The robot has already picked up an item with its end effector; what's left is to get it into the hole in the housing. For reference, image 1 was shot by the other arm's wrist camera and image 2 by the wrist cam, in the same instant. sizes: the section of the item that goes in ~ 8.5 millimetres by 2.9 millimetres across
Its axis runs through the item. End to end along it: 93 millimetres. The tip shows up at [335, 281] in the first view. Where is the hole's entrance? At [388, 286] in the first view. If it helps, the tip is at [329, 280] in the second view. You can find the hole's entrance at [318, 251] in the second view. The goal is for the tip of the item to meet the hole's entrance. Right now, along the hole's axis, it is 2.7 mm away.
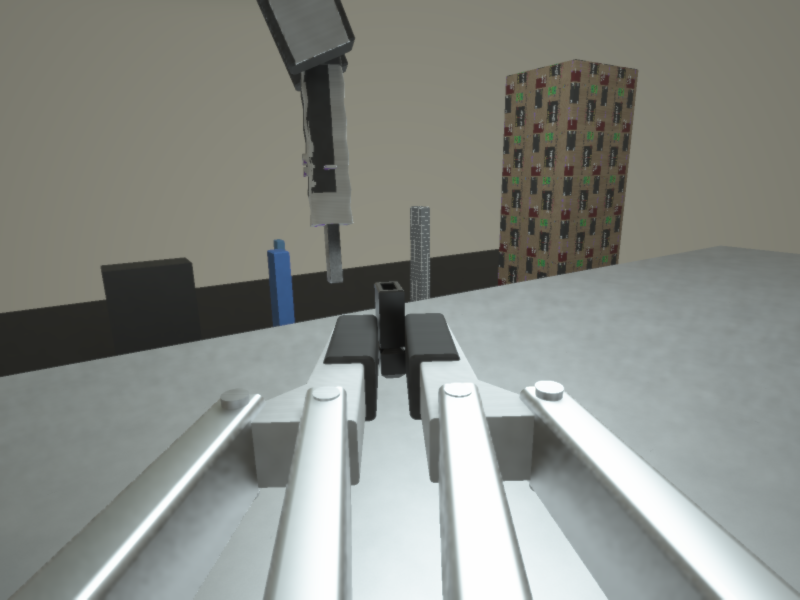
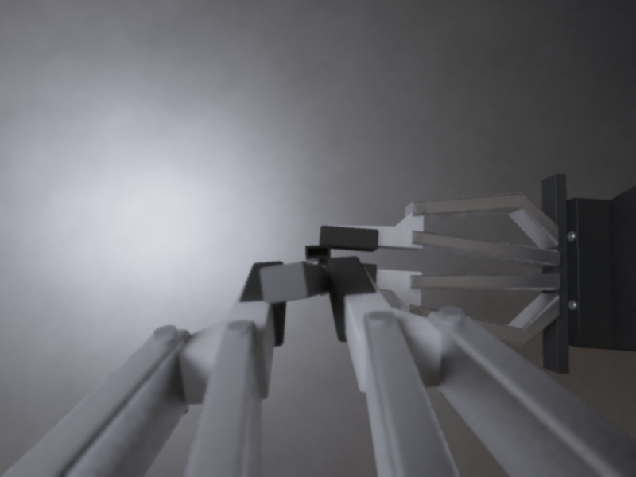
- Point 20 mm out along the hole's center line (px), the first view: [386, 208]
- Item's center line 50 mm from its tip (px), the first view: [320, 71]
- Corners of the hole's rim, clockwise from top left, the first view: [380, 282], [393, 282], [397, 289], [383, 290]
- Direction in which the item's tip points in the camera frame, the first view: [0.05, 0.99, 0.10]
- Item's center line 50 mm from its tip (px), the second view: [312, 281]
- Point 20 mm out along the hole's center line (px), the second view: [317, 247]
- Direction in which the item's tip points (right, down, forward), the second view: [0.15, 0.11, 0.98]
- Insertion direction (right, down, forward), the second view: [0.02, 0.13, 0.99]
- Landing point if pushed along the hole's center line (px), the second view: [329, 280]
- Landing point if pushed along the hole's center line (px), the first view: [335, 292]
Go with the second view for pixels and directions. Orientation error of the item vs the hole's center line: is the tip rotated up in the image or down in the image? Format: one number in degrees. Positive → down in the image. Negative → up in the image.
-1
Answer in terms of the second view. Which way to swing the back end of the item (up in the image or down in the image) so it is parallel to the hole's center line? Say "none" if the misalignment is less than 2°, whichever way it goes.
none
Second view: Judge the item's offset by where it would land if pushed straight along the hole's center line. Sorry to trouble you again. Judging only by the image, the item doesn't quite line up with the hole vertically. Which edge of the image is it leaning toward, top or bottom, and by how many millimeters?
Bottom, 13.7 mm
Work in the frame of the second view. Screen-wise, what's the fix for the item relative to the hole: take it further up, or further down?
Take it further up on the screen.
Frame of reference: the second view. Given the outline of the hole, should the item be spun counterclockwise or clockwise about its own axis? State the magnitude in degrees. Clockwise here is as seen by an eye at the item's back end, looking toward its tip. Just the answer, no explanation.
Clockwise, 7°
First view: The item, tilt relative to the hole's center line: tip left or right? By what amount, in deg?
Right, 1°
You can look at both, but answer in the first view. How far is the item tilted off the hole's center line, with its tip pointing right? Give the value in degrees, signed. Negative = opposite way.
+1
